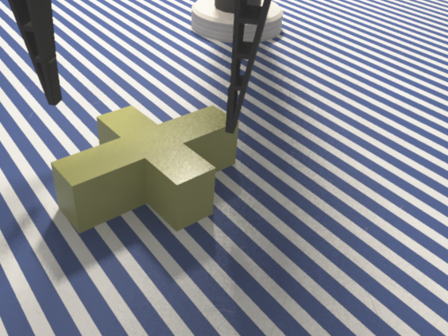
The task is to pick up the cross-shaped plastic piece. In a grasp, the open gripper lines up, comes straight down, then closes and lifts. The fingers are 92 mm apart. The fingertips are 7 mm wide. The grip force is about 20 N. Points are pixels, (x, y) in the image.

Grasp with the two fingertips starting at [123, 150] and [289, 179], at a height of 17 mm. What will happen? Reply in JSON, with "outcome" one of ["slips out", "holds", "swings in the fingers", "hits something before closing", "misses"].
{"outcome": "hits something before closing"}
